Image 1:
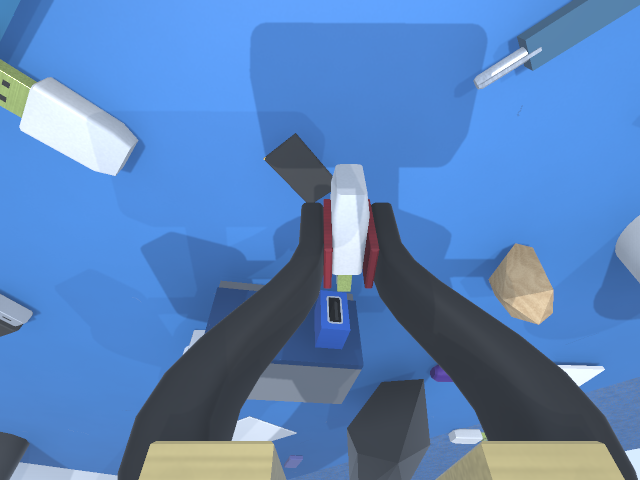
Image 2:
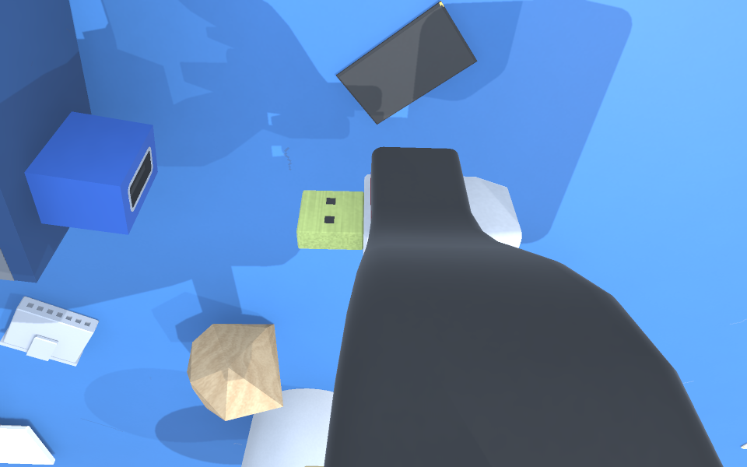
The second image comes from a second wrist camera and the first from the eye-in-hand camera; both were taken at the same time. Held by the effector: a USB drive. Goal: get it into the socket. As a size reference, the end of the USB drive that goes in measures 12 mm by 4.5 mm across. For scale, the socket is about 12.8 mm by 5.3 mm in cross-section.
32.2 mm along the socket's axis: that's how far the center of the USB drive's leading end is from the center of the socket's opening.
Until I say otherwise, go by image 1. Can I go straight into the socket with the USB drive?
No. Swing the USB drive's back end 10° right and 4° away from the camera, pivoting on its tip. Move the USB drive 1.1 mm right and 10.8 mm away from the camera. Then push it straight in.
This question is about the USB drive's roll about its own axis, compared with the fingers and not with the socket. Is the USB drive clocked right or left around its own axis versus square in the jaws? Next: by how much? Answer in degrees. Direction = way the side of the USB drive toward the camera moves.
0°
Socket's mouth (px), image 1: (334, 309)
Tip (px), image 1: (342, 277)
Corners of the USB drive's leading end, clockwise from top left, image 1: (335, 265), (348, 265), (350, 291), (337, 291)
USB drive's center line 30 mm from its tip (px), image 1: (348, 209)
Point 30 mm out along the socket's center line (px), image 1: (351, 262)
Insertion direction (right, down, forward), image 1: [-0.18, 0.73, 0.66]
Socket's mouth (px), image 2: (141, 178)
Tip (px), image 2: (300, 218)
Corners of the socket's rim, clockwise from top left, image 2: (149, 149), (151, 169), (132, 209), (129, 188)
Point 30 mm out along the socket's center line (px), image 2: (291, 200)
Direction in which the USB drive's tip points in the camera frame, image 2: [-1.00, -0.02, -0.02]
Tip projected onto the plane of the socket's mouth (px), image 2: (121, 192)
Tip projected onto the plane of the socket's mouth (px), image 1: (325, 328)
